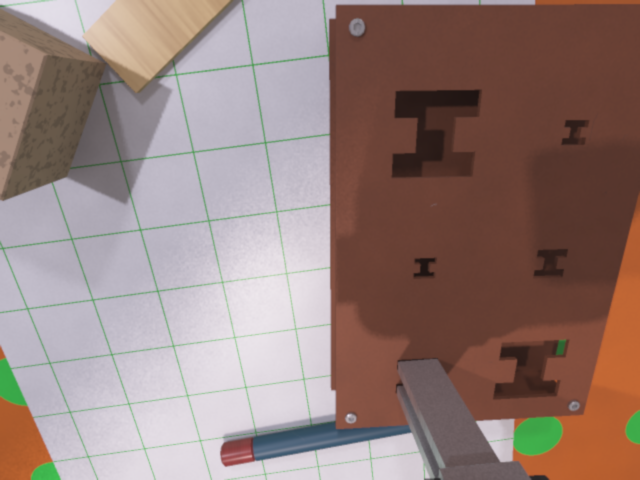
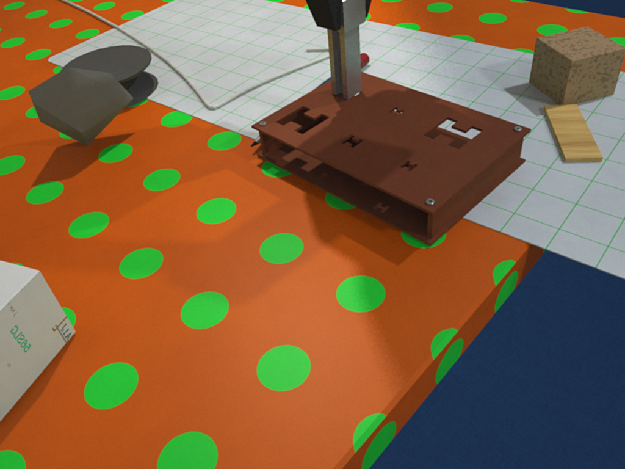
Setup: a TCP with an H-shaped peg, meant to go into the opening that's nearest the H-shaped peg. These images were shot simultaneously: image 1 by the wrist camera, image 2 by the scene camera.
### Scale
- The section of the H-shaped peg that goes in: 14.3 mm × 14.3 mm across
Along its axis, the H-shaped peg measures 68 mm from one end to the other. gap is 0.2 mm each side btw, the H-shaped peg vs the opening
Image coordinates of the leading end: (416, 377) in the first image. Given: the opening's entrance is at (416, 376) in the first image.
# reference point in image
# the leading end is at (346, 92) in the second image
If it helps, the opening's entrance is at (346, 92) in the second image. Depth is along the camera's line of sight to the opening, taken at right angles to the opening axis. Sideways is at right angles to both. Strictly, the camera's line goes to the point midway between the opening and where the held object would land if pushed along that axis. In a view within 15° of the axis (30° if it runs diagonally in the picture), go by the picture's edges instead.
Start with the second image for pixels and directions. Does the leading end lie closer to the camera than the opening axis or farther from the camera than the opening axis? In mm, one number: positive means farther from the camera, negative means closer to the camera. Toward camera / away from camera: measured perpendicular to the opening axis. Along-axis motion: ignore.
+0.1
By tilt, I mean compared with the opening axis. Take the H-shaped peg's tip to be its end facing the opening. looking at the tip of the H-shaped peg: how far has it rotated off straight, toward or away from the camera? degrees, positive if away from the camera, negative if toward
+2.2°
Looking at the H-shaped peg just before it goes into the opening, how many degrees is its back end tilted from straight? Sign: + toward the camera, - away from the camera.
+2.2°
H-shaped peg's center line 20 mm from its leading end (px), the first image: (436, 416)
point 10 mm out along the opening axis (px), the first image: (424, 395)
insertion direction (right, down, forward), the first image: [-0.06, -0.33, 0.94]
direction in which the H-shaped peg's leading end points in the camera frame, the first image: [-0.09, -0.30, 0.95]
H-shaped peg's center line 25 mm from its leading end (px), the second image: (344, 58)
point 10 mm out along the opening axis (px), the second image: (346, 79)
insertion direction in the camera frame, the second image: [0.10, 0.75, 0.66]
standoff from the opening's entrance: 0.5 mm
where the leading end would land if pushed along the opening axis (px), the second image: (346, 92)
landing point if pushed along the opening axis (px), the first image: (416, 376)
